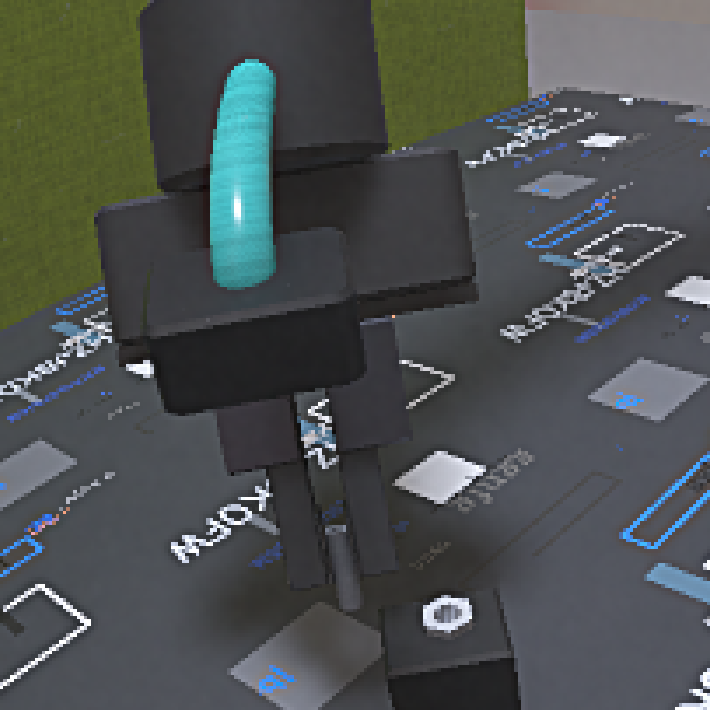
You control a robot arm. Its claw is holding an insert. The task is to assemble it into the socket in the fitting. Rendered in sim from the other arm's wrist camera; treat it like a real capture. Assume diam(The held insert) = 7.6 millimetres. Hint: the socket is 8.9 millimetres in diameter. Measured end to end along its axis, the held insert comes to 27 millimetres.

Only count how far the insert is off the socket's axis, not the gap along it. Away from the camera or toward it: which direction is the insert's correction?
Toward the camera.
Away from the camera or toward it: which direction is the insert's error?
Away from the camera.
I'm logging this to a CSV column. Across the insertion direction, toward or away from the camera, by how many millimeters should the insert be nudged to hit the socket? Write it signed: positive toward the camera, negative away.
10.8
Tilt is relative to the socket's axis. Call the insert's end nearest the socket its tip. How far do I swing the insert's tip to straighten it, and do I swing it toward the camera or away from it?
14°, away from the camera
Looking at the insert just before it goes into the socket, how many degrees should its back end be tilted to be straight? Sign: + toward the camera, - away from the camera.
+14°
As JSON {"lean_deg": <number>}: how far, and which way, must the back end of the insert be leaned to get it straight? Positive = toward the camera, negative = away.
{"lean_deg": 14}
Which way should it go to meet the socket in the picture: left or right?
Right
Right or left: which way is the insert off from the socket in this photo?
It's off to the left.
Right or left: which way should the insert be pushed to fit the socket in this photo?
It should be pushed to the right.
